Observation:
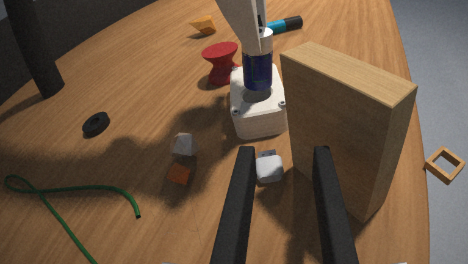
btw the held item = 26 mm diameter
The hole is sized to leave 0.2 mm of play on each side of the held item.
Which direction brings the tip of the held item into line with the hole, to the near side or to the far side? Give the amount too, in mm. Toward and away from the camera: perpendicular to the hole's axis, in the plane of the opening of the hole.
Near side, 5.5 mm
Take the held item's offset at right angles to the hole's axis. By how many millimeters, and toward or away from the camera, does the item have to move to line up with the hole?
5.5 mm toward the camera.
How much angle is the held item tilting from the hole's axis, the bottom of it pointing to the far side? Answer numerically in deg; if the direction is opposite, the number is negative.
2.7
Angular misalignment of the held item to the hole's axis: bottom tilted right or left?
Left
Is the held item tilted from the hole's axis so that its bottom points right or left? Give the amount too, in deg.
Left, 7.3°
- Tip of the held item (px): [258, 83]
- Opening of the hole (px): [256, 93]
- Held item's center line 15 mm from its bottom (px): [257, 68]
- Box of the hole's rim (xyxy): [242, 85, 270, 101]
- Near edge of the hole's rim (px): [257, 101]
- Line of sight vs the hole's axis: 57.4°
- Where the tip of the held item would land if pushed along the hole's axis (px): [259, 89]
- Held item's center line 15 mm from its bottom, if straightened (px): [255, 68]
